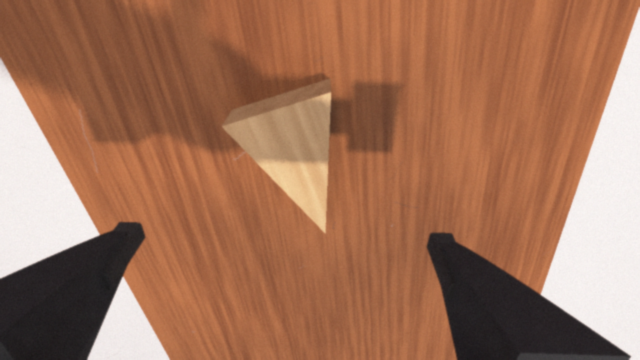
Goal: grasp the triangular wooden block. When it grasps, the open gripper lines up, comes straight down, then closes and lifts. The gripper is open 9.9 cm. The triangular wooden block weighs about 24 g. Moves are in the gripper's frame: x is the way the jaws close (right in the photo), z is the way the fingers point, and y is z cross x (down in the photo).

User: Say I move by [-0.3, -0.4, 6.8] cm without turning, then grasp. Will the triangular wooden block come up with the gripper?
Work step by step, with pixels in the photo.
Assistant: Open fingertips: [195, 136] and [391, 143]
Their height above the table: 0.6 cm
Way in: clear.
The fingers overlap it by 1.5 cm from their tips.
Width at the pads: 4.0 cm
Once gripped, the pads press on it about 20° from head-on.
Weight: about 24 g
Center of mass: [295, 147], 0.4 cm horizontally from the middle of where it's gripped
The pads can hold that.
Answer: Yes.
